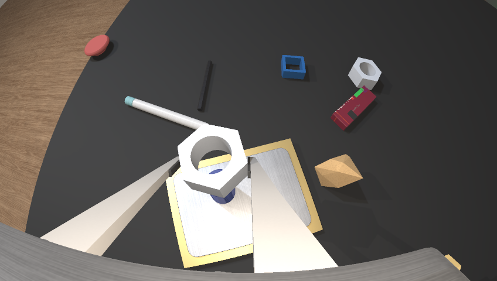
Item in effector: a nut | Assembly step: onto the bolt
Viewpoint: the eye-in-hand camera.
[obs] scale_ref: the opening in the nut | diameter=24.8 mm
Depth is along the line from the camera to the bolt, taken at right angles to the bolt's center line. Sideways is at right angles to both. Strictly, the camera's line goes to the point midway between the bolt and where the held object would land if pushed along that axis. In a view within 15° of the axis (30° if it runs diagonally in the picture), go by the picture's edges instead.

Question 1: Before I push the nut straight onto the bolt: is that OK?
Not yet. Swing the nut's top 2° right and 4° towards the camera, pivoting on its leading end. Move the nut 2 mm left and 2 mm towards the camera. Then slide it straight on.
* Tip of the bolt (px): [219, 182]
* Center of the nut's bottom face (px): [216, 166]
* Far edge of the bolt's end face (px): [215, 170]
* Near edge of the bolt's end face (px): [223, 195]
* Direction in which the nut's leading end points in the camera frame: [0.04, 0.47, 0.88]
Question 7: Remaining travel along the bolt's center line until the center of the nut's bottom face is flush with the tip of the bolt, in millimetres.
Can't tell exactly from this far: about 19 to 39 mm. A closer look would settle it.
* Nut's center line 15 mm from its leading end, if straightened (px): [213, 159]
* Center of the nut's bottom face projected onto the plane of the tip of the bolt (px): [220, 179]
